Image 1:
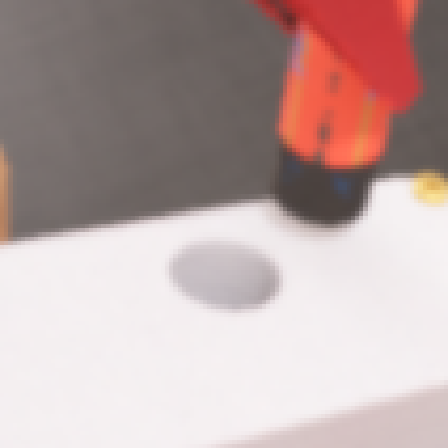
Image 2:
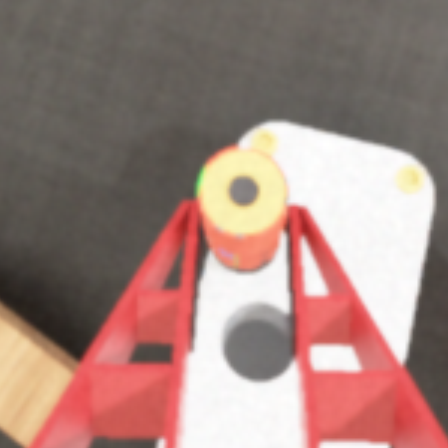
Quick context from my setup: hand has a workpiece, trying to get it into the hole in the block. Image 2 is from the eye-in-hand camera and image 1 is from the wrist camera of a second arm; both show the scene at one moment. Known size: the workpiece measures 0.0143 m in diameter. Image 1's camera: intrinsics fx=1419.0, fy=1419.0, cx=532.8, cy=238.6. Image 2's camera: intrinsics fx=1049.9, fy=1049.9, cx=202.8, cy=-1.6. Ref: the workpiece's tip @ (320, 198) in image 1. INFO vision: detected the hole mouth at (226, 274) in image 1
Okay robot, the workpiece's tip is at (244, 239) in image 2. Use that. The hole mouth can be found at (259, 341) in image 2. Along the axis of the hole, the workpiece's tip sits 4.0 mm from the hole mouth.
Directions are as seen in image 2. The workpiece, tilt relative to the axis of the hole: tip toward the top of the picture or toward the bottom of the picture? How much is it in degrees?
up, 2 degrees

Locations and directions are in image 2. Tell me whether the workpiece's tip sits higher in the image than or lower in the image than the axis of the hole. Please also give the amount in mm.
higher, 19 mm

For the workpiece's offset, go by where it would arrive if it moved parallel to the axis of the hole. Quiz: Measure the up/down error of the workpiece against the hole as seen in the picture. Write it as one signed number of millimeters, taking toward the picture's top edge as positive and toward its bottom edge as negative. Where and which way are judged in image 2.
+19 mm

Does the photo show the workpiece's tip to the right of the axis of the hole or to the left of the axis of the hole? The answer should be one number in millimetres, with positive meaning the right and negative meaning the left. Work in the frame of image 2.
-2
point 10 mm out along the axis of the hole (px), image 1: (237, 215)
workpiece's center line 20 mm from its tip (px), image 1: (343, 81)
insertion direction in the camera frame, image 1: [-0.27, 0.79, 0.56]
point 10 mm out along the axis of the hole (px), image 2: (259, 336)
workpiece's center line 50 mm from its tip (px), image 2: (243, 191)
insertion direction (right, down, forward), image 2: [0.04, 0.40, 0.92]
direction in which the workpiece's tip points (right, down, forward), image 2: [0.04, 0.36, 0.93]
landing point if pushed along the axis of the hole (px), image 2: (244, 242)
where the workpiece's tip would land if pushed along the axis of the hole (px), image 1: (315, 220)

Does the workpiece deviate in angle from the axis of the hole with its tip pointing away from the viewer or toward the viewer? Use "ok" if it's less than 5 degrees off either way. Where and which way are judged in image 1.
ok
